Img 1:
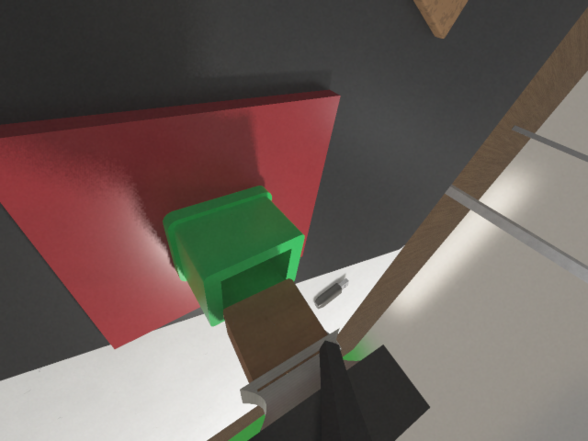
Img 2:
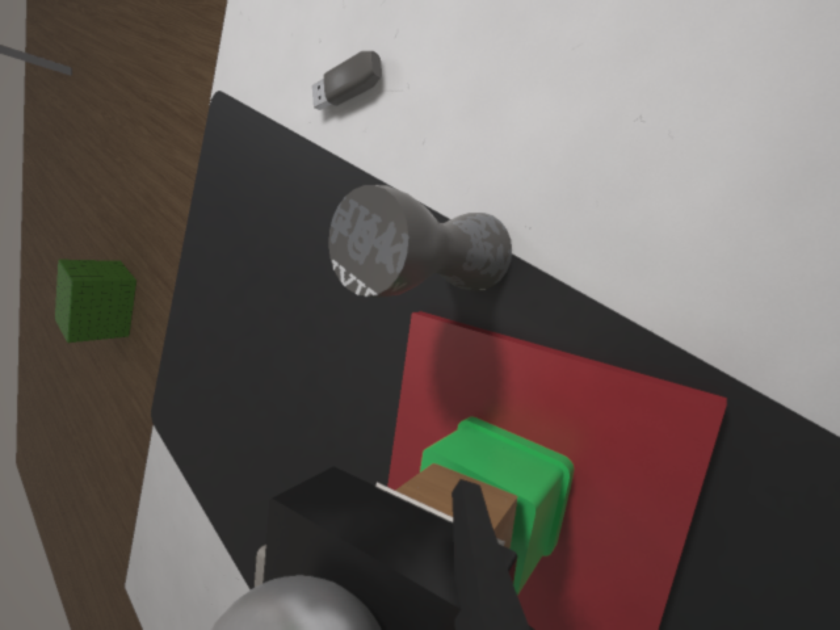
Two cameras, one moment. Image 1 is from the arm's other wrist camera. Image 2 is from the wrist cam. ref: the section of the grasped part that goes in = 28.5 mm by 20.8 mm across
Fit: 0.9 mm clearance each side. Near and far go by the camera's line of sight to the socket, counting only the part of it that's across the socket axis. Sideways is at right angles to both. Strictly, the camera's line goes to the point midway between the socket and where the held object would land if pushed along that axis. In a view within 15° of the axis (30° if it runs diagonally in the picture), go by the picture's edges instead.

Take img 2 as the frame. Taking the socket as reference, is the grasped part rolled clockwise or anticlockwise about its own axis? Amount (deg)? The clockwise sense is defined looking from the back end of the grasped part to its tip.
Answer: 4.1° anticlockwise

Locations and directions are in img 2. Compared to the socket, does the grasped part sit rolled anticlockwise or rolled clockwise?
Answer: anticlockwise

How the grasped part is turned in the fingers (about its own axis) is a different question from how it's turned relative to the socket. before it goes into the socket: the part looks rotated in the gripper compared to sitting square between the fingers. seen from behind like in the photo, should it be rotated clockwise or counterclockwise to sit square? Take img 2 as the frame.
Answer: clockwise

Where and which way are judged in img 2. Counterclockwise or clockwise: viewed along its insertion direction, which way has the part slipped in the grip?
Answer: It has slipped counterclockwise in the grip.

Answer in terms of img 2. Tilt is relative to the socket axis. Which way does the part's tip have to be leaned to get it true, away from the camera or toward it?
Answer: Toward

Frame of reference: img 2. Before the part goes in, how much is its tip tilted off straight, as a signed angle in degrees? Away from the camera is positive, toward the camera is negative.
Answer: +5.4°

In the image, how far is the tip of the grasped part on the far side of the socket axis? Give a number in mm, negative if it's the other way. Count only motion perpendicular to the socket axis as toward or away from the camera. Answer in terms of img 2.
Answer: -8

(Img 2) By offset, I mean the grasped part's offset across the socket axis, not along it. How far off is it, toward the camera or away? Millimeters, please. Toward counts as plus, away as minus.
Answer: +8 mm

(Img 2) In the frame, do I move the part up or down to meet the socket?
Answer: down

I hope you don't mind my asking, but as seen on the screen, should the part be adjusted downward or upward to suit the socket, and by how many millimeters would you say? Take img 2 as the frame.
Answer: Downward, 2 mm
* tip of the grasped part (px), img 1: (257,304)
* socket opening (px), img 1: (257,281)
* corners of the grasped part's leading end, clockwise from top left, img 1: (223,309), (289,278), (285,300), (227,329)
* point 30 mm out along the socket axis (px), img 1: (303,344)
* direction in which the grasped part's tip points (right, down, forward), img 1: [-0.52, -0.68, 0.52]
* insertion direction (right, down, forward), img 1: [-0.59, -0.61, 0.52]
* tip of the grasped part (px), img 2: (470,508)
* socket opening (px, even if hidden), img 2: (467,519)
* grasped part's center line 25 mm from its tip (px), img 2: (431,551)
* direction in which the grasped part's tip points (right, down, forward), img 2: [0.52, -0.03, 0.86]
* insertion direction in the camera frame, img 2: [0.59, -0.07, 0.80]
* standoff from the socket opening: 5 mm
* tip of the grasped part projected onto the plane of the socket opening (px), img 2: (477,501)
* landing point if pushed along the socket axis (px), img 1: (251,295)

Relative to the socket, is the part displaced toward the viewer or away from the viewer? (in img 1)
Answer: Away from the viewer

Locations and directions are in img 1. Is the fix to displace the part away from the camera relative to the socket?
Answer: No
